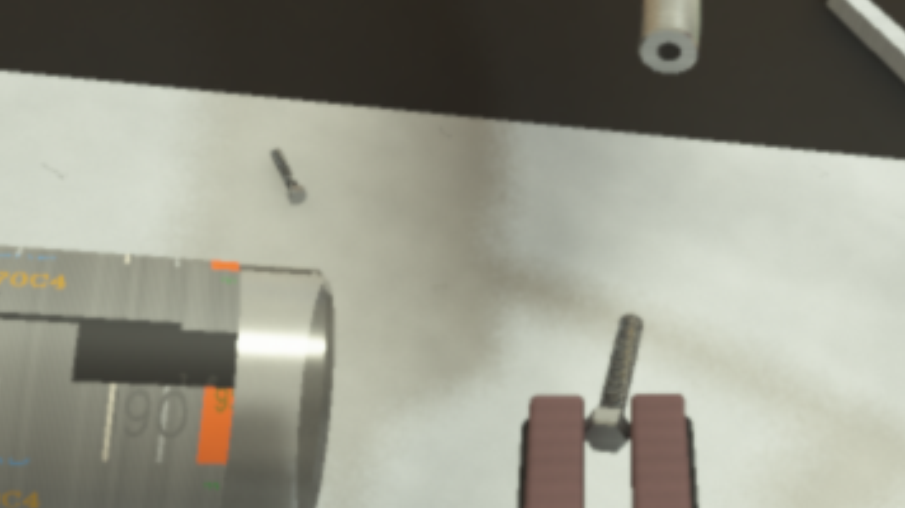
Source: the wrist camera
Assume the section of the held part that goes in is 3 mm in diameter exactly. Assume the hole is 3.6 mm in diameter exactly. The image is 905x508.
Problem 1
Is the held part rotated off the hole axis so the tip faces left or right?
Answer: right
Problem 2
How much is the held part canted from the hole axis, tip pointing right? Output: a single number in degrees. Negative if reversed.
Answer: 6
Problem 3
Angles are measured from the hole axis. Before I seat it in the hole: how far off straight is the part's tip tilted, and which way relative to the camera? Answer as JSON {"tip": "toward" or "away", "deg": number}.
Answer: {"tip": "away", "deg": 10}
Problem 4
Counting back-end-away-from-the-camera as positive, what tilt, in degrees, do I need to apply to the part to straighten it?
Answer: 10 degrees
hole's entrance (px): (669, 51)
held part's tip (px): (631, 322)
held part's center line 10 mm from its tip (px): (618, 379)
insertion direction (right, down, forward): [0.04, -0.68, 0.73]
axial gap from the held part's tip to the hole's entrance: 50.5 mm
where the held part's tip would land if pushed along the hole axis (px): (651, 48)
